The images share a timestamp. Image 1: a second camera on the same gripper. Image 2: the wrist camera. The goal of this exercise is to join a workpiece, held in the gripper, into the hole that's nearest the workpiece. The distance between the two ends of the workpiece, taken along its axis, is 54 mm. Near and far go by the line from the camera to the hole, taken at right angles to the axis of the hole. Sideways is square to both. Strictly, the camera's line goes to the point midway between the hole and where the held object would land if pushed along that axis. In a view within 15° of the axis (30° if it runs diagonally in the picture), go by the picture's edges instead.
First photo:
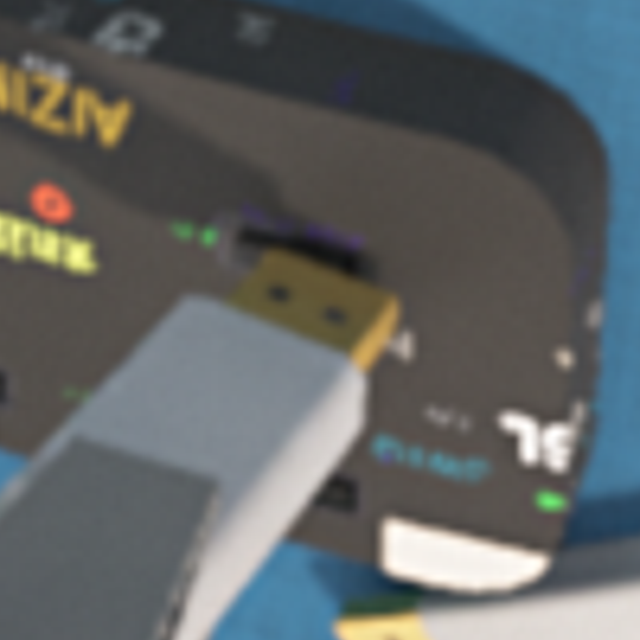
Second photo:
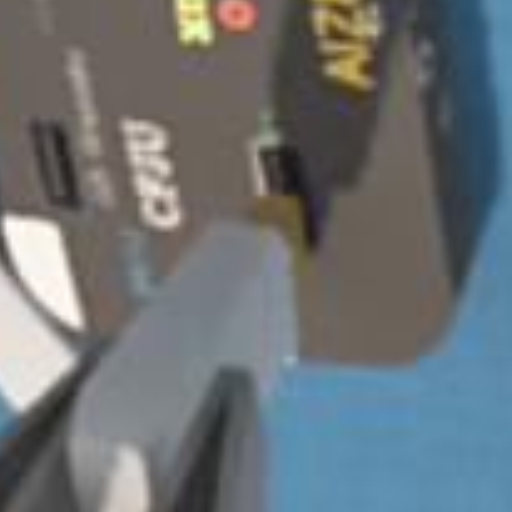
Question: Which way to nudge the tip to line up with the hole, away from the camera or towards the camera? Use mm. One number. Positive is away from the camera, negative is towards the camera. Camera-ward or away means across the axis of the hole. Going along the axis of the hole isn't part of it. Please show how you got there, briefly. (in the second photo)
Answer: The second photo: tip at (284, 239), hole at (285, 192)
The first photo: tip at (333, 289), hole at (288, 257)
Let g be the gap along the axis, d the offset away from the second photo's camera, and s the offset to the right in the second photo
s ≈ 2.5 mm
In the second photo it looks 5.0 mm out along the axis: 0.6 g + 0.8 d - 0.01 s = 5.0
In the first photo it looks 4.7 mm across the axis (right is positive): 0.99 d + 0.12 s = 4.7
Solving: g = 2.4 mm, d = 4.4 mm
So: -4.4
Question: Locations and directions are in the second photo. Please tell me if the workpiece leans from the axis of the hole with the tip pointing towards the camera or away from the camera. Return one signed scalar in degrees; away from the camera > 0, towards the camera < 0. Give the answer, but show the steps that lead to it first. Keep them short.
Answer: If it were straight, the workpiece would be seen about 39° from end-on
It's seen about 33° from end-on
Its rear end leans 39 - 33 = 6° towards the camera, so its tip points away from the camera
So: 6
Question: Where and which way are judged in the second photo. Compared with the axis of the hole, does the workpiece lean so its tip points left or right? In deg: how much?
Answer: Right, 3°
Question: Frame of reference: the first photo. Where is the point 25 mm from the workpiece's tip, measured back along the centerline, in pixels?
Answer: (198, 450)
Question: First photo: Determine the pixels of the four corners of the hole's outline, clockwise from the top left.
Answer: (221, 217), (355, 253), (355, 296), (223, 260)
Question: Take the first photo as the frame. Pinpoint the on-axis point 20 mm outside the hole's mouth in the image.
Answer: (203, 388)
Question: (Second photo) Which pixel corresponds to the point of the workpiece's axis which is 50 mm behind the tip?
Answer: (126, 473)
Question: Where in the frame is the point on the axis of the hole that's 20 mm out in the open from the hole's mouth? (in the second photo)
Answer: (232, 286)
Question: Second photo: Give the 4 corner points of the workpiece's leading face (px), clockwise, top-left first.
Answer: (262, 191), (300, 196), (307, 285), (269, 279)
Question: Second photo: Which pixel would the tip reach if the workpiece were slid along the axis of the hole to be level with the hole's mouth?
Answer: (290, 228)
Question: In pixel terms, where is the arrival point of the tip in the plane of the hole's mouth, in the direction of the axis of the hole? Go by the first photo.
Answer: (342, 273)
